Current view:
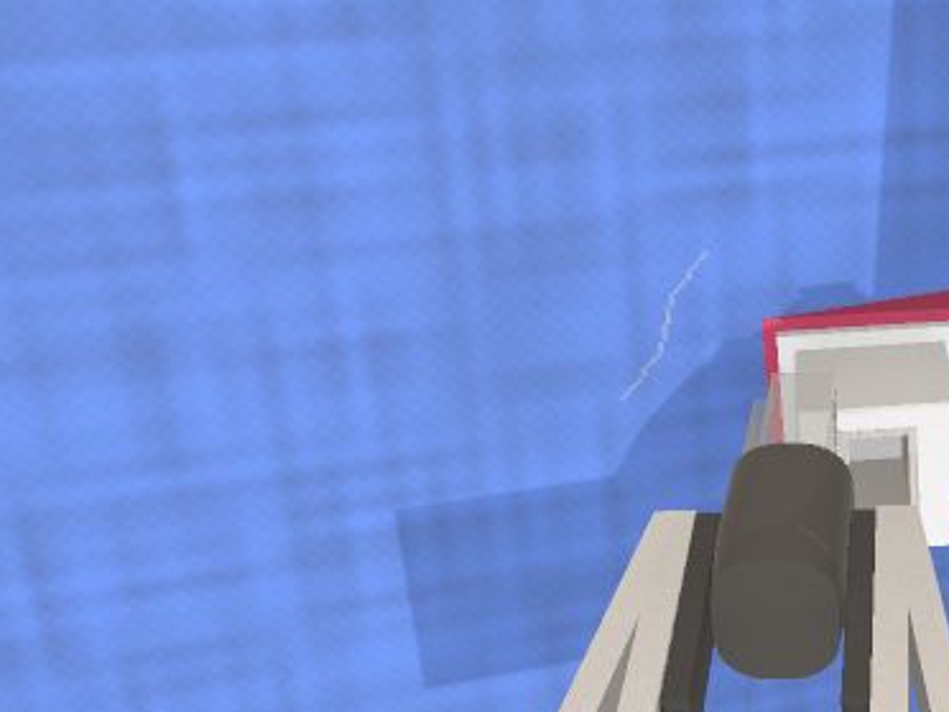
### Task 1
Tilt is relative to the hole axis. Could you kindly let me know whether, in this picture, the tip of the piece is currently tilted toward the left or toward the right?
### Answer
The tip is tilted toward the right.
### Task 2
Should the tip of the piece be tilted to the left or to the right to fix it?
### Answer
The tip should be tilted to the left.
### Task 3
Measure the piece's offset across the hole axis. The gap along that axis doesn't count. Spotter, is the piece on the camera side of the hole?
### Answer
Yes
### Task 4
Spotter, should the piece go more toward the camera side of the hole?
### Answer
No
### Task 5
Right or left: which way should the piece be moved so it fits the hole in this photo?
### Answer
right
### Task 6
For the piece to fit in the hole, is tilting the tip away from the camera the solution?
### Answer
Yes
